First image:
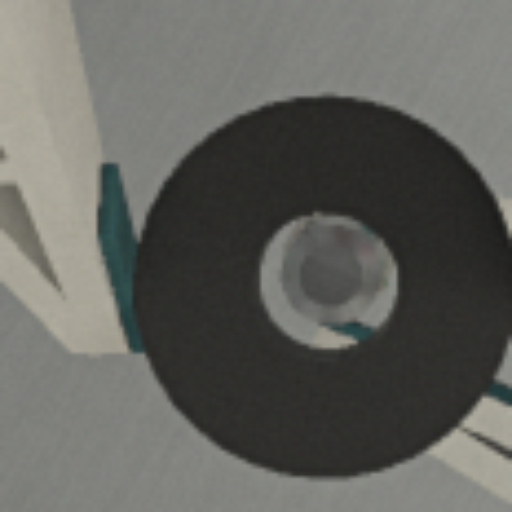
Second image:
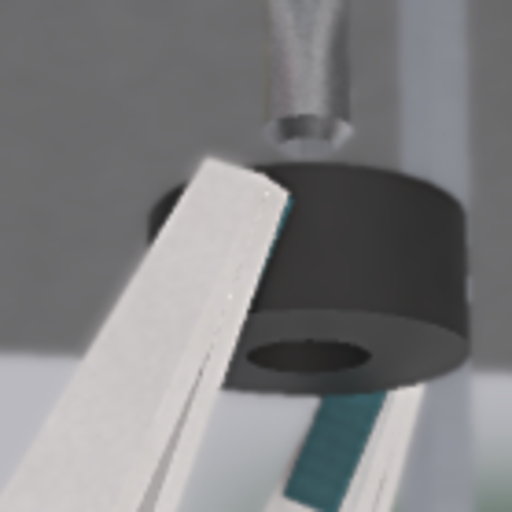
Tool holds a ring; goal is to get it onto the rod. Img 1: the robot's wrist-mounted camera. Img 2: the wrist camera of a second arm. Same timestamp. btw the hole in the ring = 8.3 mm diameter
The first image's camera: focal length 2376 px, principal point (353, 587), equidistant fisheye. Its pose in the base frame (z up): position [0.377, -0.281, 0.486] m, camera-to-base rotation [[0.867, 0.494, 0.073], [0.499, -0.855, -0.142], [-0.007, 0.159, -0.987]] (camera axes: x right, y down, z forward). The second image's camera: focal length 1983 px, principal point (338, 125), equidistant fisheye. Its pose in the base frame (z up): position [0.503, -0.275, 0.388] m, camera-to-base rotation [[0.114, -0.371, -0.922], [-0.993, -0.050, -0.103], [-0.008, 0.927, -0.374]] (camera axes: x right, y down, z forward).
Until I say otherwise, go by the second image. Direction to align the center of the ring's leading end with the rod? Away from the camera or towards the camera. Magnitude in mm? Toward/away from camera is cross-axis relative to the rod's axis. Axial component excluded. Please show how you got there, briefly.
Leading end at (307, 217), rod at (307, 148)
Gap along the axis ≈ 5.0 mm
Pushed straight on, it lands at (307, 148)
Its miss has a component of 0.0 px away from the camera
Scale that way ≈ 5.37 px/mm
Offset = 0.0 / 5.37 = 0.0 mm
Final answer: 0.0 mm
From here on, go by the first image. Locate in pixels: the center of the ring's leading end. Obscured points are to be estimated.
(328, 279)
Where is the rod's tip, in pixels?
(330, 275)
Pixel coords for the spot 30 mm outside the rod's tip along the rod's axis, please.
(317, 304)
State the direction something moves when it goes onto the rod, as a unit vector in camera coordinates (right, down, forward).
[0.01, -0.18, 0.98]
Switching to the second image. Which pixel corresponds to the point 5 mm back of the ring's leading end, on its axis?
(308, 287)
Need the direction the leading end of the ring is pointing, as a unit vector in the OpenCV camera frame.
[-0.01, -0.93, 0.38]
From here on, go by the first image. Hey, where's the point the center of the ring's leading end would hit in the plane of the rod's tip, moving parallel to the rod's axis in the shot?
(330, 275)
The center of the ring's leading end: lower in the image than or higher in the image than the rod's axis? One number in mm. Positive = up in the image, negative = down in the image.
0.0
